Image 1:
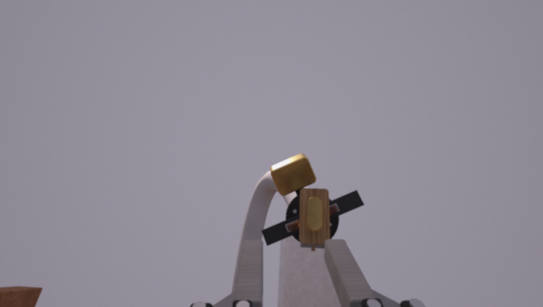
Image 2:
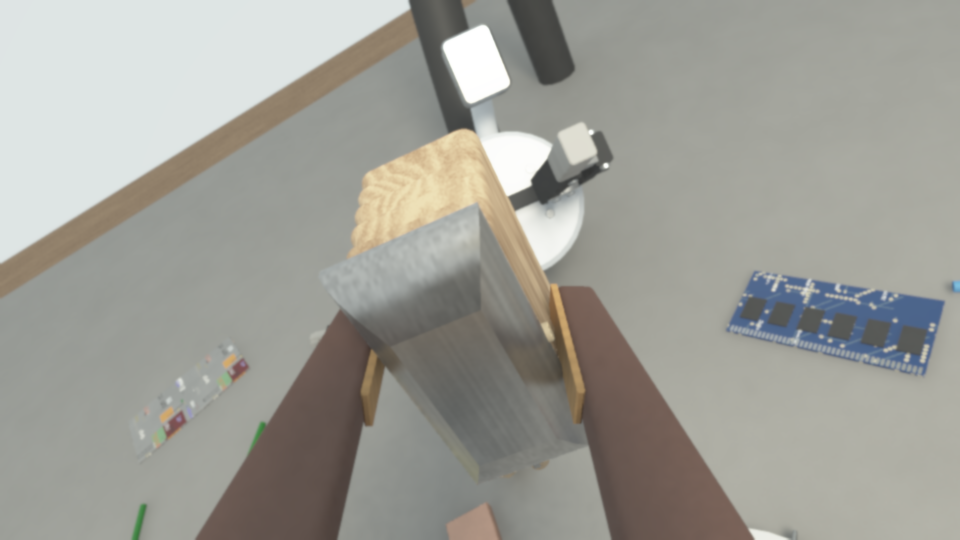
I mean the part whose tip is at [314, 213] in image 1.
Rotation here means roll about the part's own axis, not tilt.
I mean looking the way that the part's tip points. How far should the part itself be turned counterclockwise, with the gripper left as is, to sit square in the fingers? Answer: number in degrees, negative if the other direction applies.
-24
